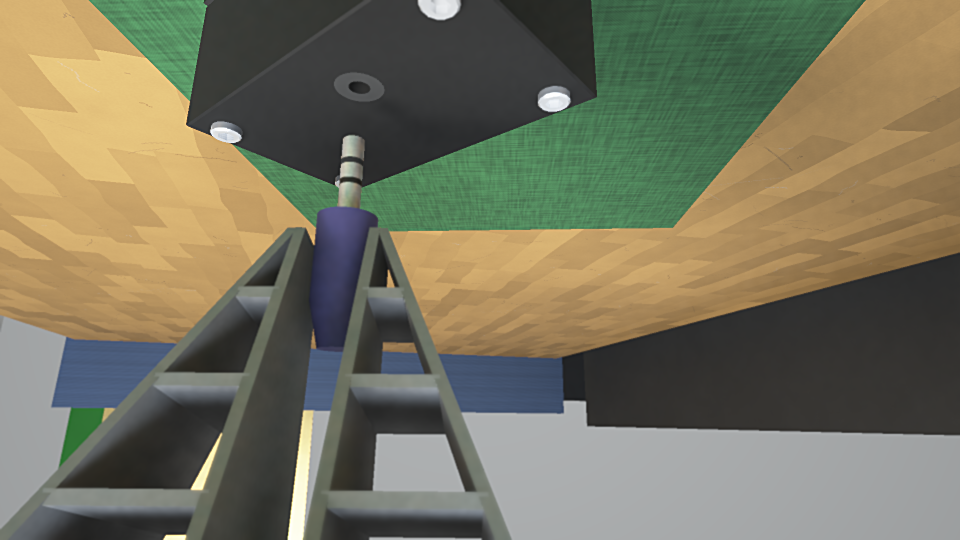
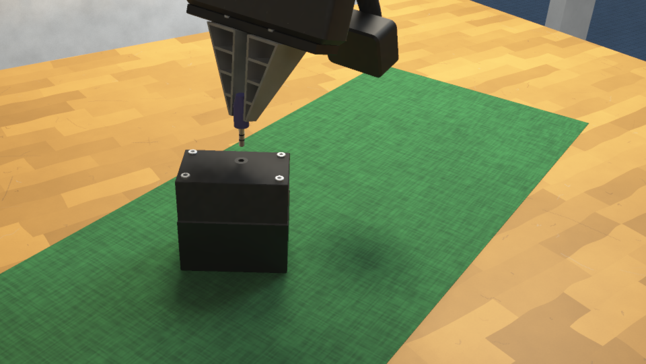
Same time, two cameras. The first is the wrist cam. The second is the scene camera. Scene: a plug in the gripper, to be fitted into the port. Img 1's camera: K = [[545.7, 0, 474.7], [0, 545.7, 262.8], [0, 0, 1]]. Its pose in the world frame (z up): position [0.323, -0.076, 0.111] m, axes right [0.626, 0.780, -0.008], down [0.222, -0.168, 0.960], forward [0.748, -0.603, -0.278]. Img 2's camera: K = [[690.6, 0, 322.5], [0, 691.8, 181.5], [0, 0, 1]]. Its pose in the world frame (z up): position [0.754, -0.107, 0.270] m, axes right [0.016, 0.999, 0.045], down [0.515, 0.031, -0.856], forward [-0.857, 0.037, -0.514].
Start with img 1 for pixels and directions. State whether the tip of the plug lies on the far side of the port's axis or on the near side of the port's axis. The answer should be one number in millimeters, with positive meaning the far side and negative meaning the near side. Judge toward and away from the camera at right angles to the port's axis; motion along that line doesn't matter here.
-1
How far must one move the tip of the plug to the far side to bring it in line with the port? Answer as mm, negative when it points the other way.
1
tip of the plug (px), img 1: [354, 137]
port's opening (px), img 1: [359, 87]
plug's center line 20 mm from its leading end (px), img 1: [345, 254]
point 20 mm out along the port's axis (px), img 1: [351, 195]
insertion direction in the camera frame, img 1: [0.01, -0.96, 0.28]
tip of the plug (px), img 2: [241, 146]
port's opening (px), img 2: [241, 160]
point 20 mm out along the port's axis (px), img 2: [240, 132]
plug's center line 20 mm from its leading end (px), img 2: [241, 116]
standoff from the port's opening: 10 mm
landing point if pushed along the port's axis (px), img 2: [242, 160]
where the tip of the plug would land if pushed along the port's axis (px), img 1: [358, 84]
